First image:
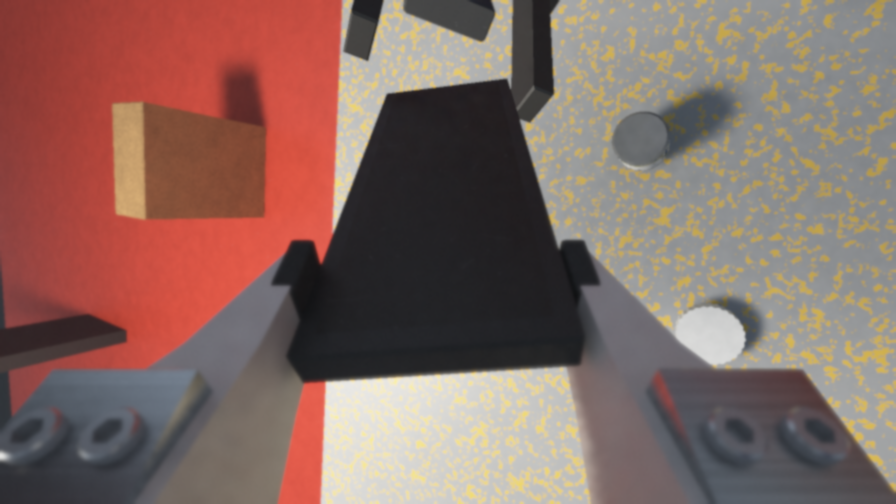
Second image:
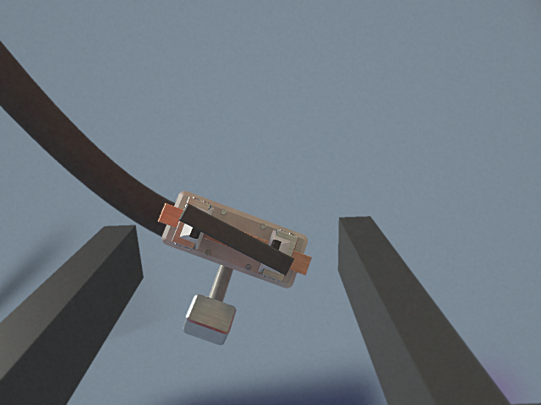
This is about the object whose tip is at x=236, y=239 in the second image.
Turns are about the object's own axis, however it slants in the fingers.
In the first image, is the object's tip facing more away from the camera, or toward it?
away

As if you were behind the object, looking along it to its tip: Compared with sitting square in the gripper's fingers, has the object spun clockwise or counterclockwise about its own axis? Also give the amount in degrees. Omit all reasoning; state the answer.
7 deg counterclockwise

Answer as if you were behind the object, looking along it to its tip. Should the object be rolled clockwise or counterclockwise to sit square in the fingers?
clockwise

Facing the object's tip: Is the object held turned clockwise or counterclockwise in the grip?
clockwise
